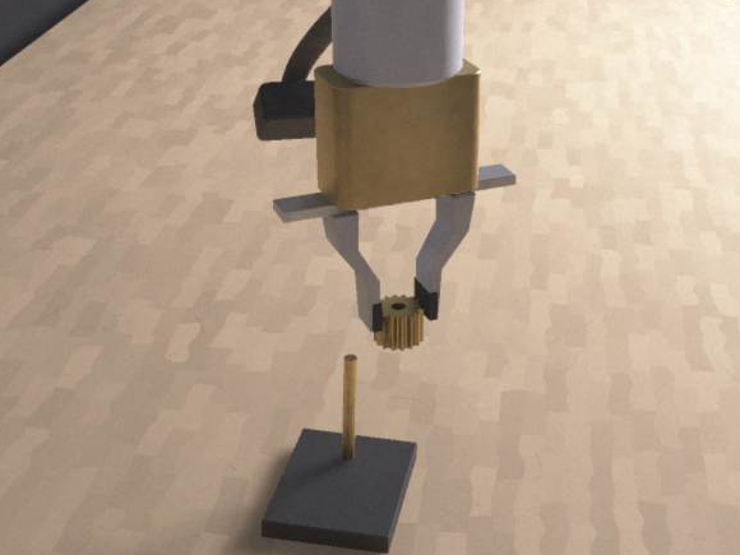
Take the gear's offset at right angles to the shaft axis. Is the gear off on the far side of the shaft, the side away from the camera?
Yes
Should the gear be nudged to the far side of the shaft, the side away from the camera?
No
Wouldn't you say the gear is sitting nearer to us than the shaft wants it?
No
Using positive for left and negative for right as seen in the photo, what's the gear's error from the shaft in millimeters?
-26 mm
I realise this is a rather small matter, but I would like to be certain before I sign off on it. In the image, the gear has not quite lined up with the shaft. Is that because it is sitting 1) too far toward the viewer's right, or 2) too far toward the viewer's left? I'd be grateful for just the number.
1
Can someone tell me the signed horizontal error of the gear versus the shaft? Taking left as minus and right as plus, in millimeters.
+26 mm
